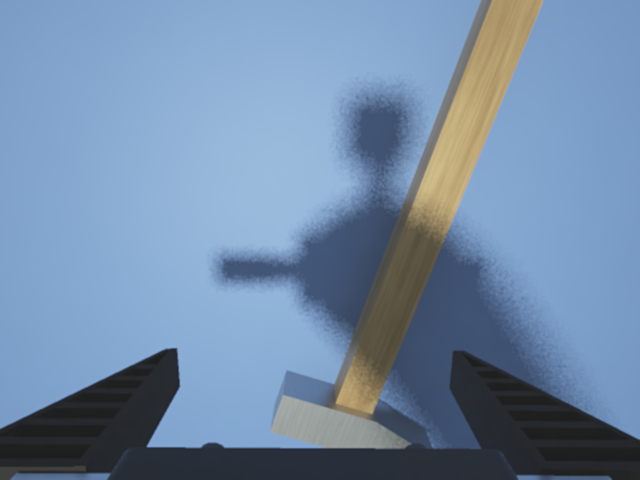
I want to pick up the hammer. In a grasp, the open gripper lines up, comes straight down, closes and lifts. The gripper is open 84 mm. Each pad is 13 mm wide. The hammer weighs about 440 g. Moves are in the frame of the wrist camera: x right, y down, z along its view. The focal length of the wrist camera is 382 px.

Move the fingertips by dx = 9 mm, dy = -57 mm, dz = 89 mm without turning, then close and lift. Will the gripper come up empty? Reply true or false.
true
